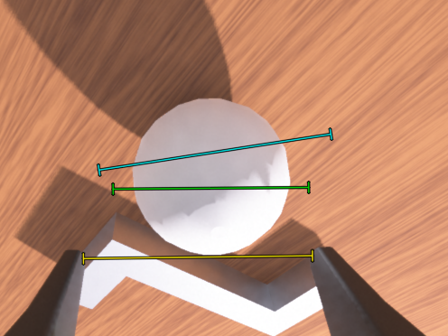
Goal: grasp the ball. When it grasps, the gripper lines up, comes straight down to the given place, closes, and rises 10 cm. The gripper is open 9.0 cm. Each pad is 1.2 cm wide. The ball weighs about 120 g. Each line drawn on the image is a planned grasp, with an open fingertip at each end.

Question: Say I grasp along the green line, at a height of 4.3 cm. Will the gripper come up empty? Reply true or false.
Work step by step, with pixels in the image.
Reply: Open fingertips: (113, 189) and (308, 187)
Way in: clear.
The fingers overlap it by 2.8 cm from their tips.
Width at the pads: 6.8 cm
Once gripped, the pads press on it about 10° from head-on.
Weight: about 120 g
Center of mass: (209, 176), 0.1 cm horizontally from the middle of where it's gripped
The pads can hold that.
Answer: false
